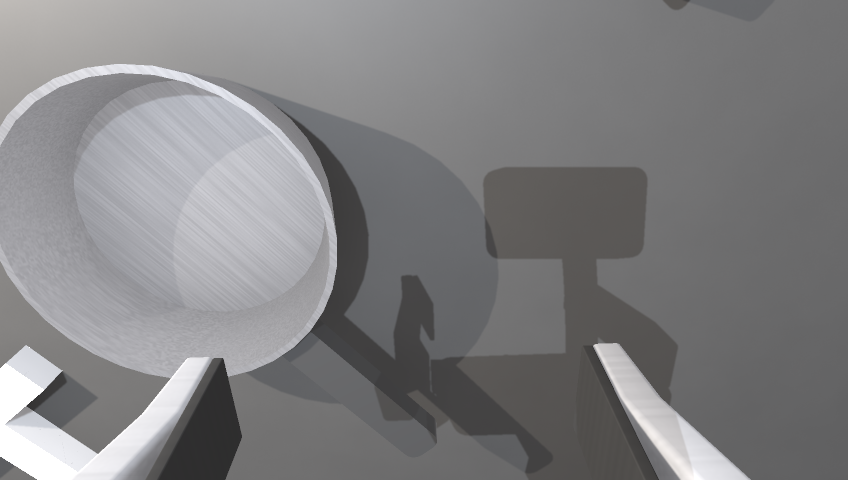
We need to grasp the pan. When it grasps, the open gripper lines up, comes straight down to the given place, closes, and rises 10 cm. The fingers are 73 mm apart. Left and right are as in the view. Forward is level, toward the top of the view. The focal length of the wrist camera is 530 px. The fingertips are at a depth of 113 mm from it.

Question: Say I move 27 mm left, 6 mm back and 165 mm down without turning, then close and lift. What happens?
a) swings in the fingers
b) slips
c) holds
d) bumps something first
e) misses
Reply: a

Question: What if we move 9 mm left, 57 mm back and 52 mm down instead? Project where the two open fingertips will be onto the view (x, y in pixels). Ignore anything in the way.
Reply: (279, 422) and (489, 415)
